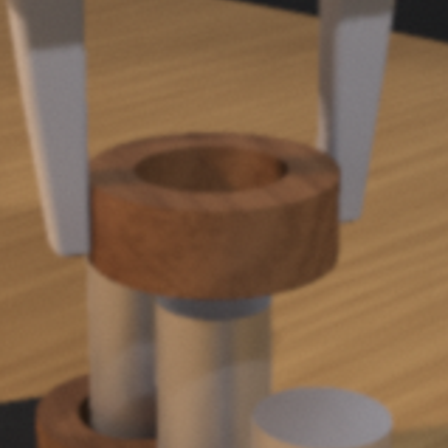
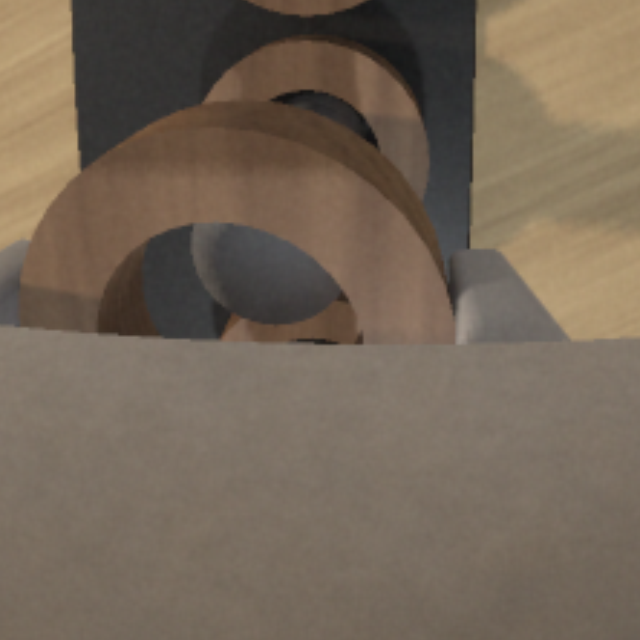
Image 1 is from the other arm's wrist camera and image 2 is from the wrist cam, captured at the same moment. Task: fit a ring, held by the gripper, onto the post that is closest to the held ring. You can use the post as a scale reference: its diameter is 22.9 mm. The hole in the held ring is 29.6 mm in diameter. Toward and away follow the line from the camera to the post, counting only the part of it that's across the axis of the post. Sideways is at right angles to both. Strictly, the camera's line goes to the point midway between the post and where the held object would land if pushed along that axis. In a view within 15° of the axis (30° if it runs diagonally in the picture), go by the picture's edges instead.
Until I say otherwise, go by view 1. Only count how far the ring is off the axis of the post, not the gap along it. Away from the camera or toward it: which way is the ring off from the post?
toward
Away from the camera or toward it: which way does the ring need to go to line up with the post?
away
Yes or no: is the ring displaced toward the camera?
Yes
